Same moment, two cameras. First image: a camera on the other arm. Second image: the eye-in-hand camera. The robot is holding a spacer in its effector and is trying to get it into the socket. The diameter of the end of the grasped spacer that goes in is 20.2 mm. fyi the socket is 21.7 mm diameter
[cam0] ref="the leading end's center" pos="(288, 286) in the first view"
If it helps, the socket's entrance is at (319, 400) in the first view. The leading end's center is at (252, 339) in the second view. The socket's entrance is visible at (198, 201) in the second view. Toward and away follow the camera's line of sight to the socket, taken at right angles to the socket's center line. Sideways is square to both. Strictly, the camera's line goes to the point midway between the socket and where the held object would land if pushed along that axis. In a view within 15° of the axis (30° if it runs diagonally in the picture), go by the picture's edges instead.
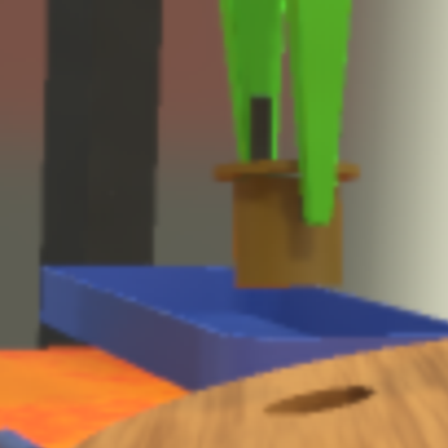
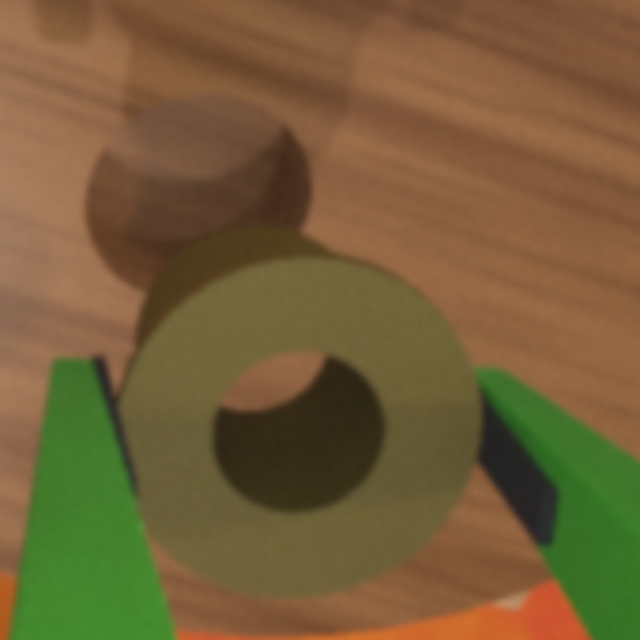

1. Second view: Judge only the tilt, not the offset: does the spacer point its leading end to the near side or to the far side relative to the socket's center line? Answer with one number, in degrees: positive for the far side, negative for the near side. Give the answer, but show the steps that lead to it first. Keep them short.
If it were straight, the spacer would be seen about 32° from end-on
It's seen about 21° from end-on
Its tail end leans 32 - 21 = 11° to the near side, so its leading end points to the far side
So: 11

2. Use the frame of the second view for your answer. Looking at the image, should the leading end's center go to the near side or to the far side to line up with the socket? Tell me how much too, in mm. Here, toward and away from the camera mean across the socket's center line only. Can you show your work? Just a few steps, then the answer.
The second view: leading end at (252, 339), socket at (198, 201)
The first view: leading end at (288, 286), socket at (319, 400)
Let g be the gap along the axis, d the offset away from the second view's camera, and s the offset to the right in the second view
s ≈ -0.2 mm
In the second view it looks 12.7 mm out along the axis: 0.46 g + 0.89 d = 12.7
In the first view it looks 21.8 mm out along the axis: 0.98 g - 0.13 d - 0.13 s = 21.8
Solving: g = 22.6 mm, d = 2.6 mm
So: near side, 2.6 mm
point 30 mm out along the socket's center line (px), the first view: (292, 243)
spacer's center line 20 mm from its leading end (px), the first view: (286, 177)
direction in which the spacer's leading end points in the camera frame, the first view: [0.02, 1.00, 0.03]
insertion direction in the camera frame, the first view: [0.16, 0.97, 0.16]
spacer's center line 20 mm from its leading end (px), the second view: (294, 424)
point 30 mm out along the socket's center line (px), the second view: (263, 359)
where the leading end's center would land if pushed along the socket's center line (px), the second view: (205, 223)
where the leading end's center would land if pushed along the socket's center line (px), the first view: (309, 404)

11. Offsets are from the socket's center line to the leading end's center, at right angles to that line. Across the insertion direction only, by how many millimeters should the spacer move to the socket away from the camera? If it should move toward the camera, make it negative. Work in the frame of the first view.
+1.6 mm

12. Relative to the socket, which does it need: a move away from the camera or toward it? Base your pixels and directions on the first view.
away
